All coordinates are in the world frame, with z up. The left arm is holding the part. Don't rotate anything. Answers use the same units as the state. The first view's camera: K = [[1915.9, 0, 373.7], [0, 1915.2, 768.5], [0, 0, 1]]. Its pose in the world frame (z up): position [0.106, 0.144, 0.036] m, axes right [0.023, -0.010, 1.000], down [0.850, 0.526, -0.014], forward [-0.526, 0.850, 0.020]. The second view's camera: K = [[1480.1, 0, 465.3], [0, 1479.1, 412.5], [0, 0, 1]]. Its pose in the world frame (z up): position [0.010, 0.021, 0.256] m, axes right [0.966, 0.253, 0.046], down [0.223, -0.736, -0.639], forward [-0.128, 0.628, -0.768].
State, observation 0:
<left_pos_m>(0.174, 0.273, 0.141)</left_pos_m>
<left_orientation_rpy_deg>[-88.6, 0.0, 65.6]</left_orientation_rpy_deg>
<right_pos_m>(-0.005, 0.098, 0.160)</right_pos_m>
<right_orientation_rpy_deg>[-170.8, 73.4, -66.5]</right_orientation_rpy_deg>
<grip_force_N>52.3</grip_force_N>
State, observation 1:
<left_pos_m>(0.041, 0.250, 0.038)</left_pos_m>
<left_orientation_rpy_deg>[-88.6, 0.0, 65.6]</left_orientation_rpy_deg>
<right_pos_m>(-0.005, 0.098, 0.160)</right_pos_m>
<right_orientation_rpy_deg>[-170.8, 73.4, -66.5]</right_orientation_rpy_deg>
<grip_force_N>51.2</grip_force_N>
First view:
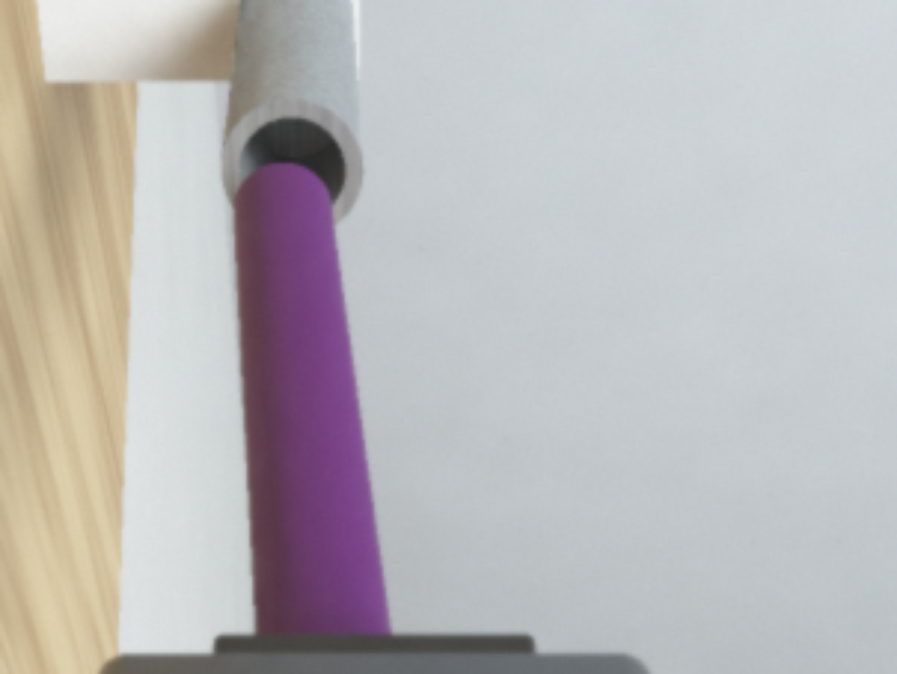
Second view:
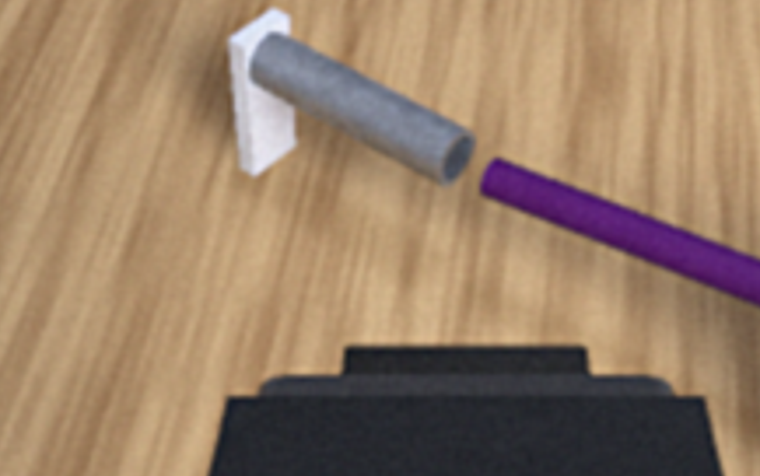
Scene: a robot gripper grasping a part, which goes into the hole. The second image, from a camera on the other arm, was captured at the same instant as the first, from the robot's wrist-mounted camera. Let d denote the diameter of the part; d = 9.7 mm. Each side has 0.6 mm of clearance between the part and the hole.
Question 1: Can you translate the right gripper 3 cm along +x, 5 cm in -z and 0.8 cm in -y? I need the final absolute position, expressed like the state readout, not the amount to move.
(0.025, 0.090, 0.110)
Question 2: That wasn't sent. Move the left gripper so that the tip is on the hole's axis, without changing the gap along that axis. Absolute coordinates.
(0.041, 0.249, 0.039)
